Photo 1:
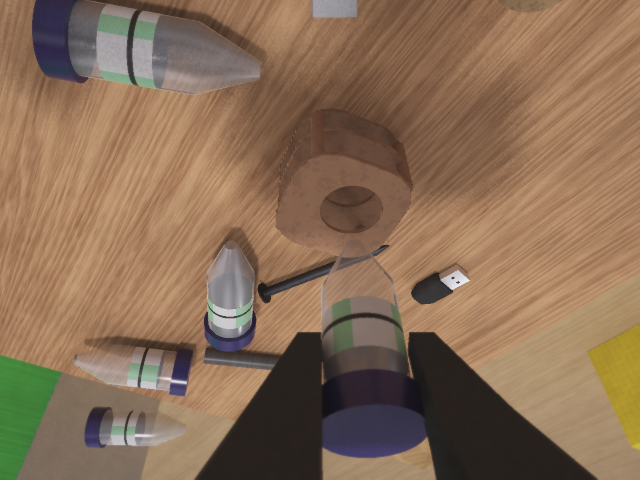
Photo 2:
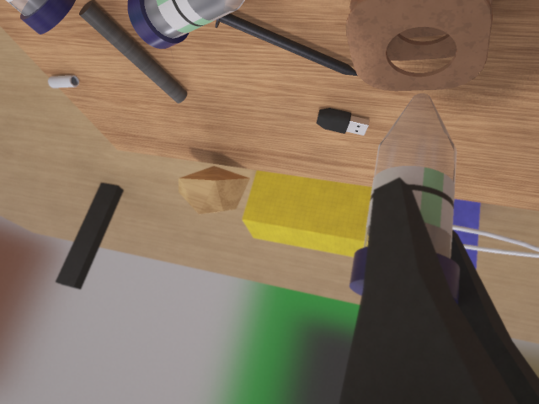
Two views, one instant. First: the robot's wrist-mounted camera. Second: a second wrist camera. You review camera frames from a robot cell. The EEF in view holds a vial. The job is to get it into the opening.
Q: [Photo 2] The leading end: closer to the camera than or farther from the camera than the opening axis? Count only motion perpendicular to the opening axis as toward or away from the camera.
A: Closer
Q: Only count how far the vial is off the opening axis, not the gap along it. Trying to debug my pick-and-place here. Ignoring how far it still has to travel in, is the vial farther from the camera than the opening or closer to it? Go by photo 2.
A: Closer
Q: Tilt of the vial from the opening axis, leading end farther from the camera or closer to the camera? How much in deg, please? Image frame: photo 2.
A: 0 deg
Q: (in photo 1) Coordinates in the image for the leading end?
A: [353, 245]
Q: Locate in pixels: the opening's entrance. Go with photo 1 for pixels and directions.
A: [351, 210]
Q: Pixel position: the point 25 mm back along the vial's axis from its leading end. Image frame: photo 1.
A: [358, 297]
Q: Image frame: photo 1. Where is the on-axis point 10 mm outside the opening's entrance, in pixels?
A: [352, 227]
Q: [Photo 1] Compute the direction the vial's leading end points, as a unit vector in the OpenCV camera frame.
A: [-0.01, -0.68, 0.73]
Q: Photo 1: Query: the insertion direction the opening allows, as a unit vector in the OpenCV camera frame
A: [-0.01, -0.70, 0.72]
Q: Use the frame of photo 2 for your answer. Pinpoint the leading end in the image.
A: [421, 99]
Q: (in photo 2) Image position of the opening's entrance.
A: [420, 53]
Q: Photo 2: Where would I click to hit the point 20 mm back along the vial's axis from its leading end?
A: [416, 146]
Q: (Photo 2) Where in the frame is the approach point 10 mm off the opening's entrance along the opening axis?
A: [417, 73]
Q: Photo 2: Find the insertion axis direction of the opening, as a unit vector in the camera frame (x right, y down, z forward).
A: [0.25, -0.89, 0.37]
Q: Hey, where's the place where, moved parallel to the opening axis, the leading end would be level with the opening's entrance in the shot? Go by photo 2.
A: [428, 49]
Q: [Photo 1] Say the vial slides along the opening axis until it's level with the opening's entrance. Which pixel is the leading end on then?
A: [350, 204]
